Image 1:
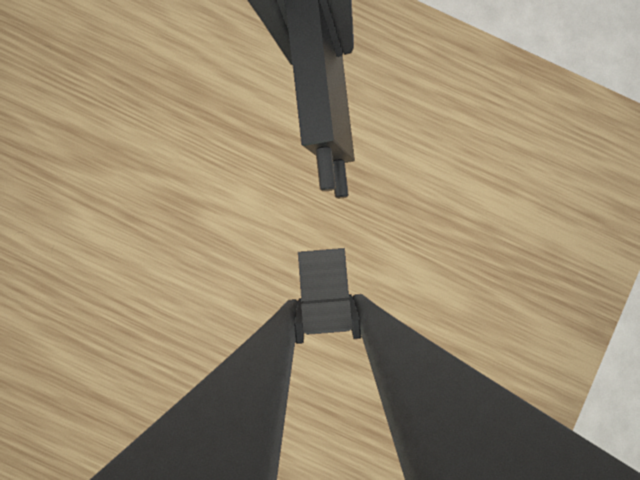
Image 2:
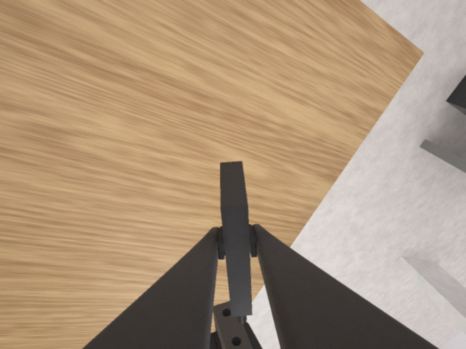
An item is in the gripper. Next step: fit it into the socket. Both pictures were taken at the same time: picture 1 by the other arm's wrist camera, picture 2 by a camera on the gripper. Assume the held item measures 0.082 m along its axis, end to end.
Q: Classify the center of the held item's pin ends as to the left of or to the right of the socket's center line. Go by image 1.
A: Right
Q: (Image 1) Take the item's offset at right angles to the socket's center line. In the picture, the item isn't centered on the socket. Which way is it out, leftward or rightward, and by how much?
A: Rightward, 6.2 mm
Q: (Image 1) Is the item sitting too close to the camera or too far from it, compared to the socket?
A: Too close
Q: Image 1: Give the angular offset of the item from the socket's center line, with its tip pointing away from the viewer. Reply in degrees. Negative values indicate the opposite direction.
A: 4
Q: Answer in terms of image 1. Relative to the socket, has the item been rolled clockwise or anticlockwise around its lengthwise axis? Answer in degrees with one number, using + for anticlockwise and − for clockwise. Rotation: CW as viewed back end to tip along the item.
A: -16
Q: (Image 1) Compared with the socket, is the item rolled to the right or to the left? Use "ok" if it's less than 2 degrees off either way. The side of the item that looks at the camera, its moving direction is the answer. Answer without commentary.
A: Left
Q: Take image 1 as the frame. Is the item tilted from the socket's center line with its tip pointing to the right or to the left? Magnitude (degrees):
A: Right, 2 degrees
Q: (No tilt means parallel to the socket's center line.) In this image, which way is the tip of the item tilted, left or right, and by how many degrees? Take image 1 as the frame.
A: Right, 2 degrees
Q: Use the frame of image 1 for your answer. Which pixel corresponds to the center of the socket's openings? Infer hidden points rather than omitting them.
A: (321, 254)
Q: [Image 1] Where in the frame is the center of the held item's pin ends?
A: (335, 194)
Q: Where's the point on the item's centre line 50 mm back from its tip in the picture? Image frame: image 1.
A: (318, 48)
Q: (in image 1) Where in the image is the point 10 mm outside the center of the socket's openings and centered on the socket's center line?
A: (319, 224)
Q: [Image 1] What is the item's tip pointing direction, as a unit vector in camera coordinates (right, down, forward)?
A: [0.11, 0.99, -0.07]
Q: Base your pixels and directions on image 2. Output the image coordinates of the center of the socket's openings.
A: (231, 325)
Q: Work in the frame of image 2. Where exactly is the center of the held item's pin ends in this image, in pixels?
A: (241, 303)
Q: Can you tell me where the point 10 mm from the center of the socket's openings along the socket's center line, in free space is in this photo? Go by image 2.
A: (230, 314)
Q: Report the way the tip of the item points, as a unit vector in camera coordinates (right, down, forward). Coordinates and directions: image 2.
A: [0.06, 0.84, 0.55]
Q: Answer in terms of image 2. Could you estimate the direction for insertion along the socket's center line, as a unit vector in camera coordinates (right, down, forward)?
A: [0.05, 0.87, 0.49]
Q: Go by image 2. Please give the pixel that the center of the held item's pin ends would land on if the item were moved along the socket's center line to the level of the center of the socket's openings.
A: (242, 325)
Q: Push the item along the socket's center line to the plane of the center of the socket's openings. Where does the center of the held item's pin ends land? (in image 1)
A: (340, 252)
